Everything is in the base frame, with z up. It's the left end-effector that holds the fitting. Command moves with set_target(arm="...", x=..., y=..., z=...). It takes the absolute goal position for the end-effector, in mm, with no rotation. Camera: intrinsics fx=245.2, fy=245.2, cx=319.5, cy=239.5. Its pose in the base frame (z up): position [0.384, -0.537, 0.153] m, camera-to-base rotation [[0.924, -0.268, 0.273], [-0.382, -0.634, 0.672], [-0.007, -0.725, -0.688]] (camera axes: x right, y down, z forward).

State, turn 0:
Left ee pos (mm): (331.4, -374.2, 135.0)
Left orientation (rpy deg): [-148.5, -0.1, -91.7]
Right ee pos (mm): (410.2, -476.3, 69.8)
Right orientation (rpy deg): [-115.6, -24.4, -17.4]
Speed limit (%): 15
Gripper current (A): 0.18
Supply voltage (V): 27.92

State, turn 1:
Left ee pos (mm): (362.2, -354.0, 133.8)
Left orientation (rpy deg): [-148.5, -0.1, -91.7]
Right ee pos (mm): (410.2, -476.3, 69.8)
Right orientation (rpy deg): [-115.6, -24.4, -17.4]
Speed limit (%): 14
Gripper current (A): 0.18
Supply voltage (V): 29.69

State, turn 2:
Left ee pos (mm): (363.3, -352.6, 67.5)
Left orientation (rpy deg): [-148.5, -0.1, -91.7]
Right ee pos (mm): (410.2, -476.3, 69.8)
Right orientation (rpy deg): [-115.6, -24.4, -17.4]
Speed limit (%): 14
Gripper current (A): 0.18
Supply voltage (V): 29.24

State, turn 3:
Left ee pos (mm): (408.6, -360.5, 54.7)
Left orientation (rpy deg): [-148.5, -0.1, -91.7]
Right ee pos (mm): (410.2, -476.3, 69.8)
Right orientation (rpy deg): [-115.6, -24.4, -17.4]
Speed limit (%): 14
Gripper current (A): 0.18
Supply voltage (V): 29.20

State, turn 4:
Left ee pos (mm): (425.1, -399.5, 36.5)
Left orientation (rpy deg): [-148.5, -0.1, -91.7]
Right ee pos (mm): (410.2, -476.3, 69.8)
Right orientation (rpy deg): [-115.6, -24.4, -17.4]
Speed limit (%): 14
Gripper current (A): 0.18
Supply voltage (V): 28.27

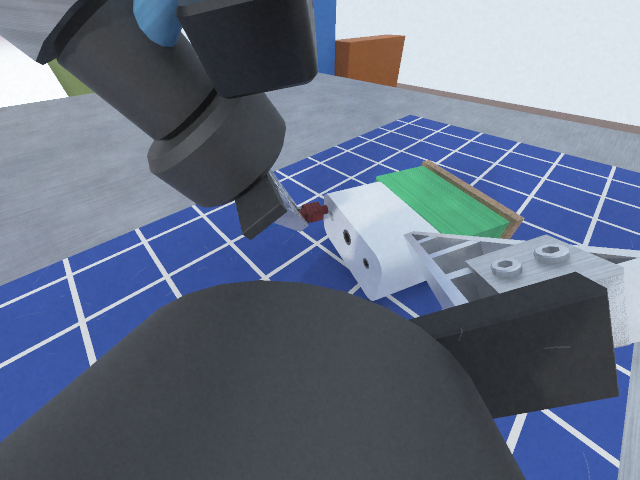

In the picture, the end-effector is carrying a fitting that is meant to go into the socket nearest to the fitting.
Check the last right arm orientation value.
[-115.6, -24.4, -17.4]
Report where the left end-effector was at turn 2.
(363.3, -352.6, 67.5)
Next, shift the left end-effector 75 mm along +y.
set_target(arm="left", x=425.1, y=-324.5, z=36.5)
